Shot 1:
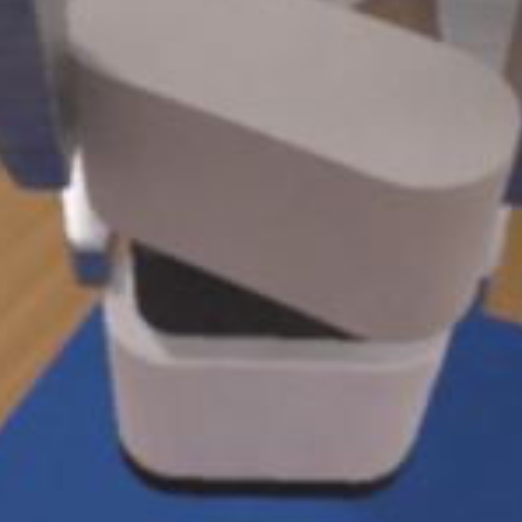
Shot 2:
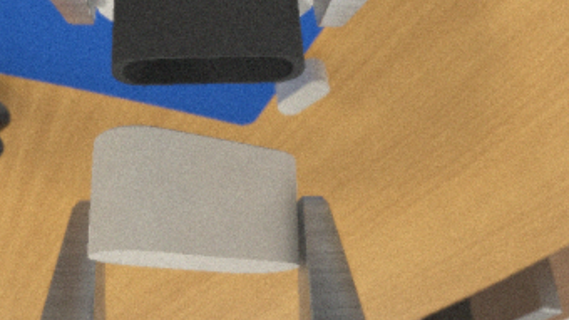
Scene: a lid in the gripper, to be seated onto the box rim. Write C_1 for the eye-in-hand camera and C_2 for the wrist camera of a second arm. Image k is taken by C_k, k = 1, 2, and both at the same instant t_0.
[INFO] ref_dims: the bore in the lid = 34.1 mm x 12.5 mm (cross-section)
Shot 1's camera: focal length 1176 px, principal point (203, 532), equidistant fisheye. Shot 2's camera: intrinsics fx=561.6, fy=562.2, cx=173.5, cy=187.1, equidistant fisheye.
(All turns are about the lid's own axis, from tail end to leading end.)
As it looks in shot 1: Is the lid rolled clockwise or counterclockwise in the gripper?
clockwise

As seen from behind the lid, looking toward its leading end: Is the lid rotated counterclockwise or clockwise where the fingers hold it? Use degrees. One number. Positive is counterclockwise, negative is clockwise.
-28

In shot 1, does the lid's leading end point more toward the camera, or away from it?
away
